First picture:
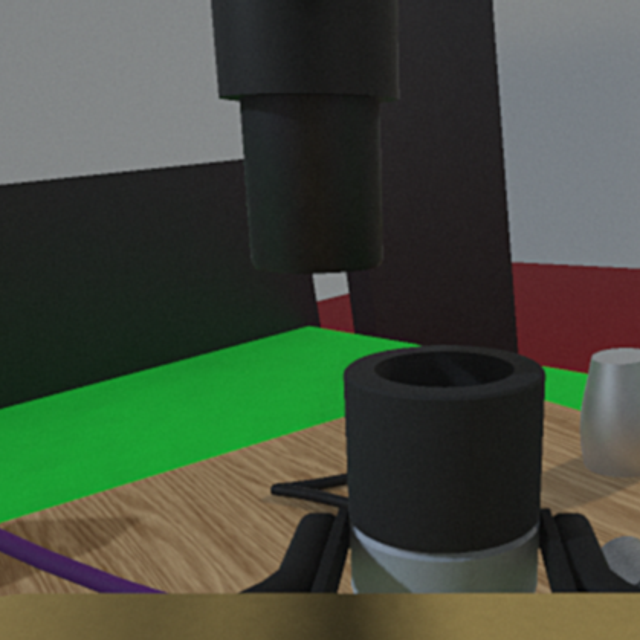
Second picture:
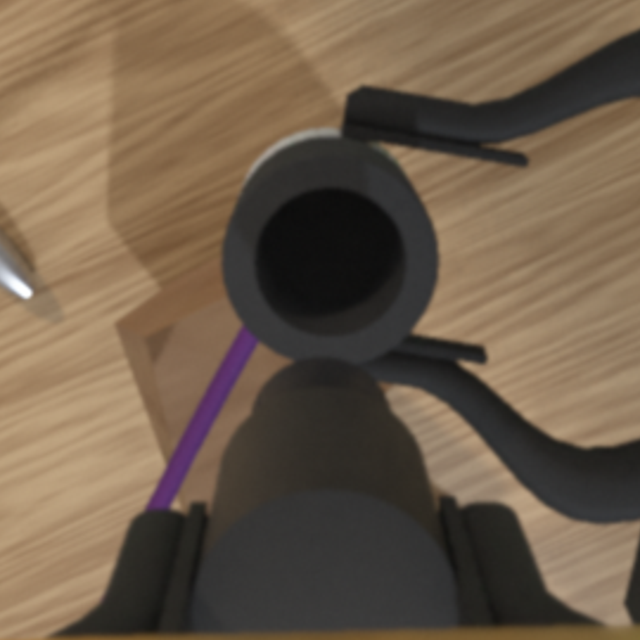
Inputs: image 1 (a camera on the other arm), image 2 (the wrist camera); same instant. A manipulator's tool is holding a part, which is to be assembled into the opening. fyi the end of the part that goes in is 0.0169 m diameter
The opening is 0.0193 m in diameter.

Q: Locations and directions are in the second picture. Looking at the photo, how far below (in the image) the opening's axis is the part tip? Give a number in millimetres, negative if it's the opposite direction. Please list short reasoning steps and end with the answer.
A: Leading end at [321, 423], opening at [330, 263]
Gap along the axis ≈ 14.1 mm
Pushed straight in, it lands at [320, 387]
Its miss has a component of 124.2 px down in the image
Scale that way ≈ 7.59 px/mm
Offset = 124.2 / 7.59 = 16.4 mm
Final answer: 16.4

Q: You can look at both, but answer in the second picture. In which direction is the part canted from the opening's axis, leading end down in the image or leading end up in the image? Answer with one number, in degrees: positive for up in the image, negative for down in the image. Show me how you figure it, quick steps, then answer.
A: Leading end at [321, 423]
30 mm back along its center line: [323, 527]
If it were straight, that would be at [323, 527]
The difference has a component of 0.0 px down in the image
At about 9.8 px/mm, that's 0.0 / 9.8 = 0.0 mm
Its tail end leans asin(0.0 / 30) = 0° that way
Final answer: 0

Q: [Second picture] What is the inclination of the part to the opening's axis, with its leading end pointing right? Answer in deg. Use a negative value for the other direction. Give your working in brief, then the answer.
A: Leading end at [321, 423]
30 mm back along its center line: [323, 527]
If it were straight, that would be at [323, 527]
The difference has a component of 0.0 px left
At about 10.57 px/mm, that's 0.0 / 10.57 = 0.0 mm
Its tail end leans asin(0.0 / 30) = 0° that way
Final answer: 0

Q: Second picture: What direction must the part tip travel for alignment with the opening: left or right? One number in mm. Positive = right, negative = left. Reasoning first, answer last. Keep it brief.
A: Leading end at [321, 423], opening at [330, 263]
Gap along the axis ≈ 14.1 mm
Pushed straight in, it lands at [320, 387]
Its miss has a component of 9.8 px left
Scale that way ≈ 7.84 px/mm
Offset = 9.8 / 7.84 = 1.3 mm
Final answer: 1.3
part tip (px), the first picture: [318, 265]
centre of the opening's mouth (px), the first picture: [444, 367]
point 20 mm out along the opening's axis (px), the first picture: [444, 217]
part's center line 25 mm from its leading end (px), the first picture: [308, 54]
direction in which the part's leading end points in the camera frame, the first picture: [0.00, 0.95, 0.31]
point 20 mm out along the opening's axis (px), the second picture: [333, 299]
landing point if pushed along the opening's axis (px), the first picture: [323, 370]
